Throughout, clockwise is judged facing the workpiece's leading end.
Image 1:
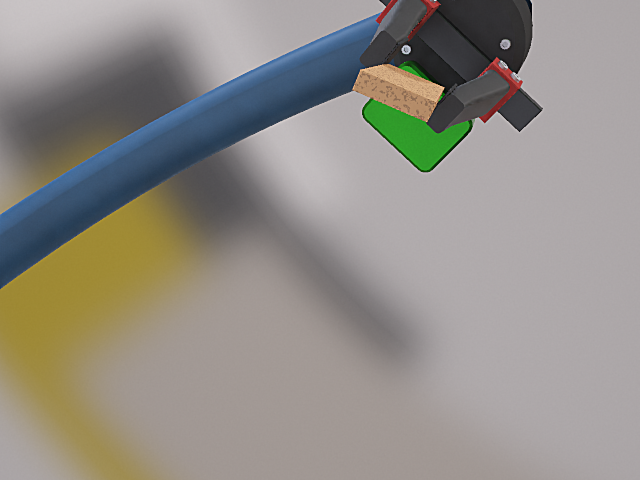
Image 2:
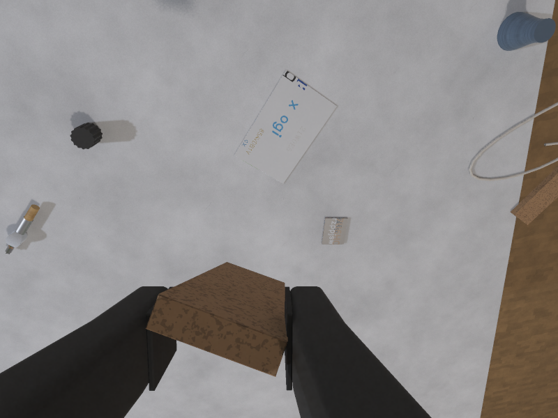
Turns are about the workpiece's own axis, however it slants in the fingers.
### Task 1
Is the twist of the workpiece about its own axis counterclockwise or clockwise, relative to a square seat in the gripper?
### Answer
counterclockwise

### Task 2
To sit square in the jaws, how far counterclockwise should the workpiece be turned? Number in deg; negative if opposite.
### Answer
-19
